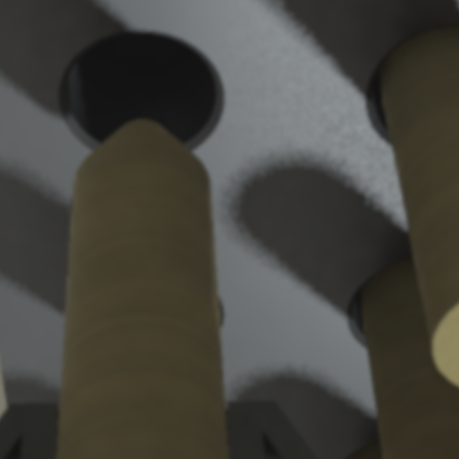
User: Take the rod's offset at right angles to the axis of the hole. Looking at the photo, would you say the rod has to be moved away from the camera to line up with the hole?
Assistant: No
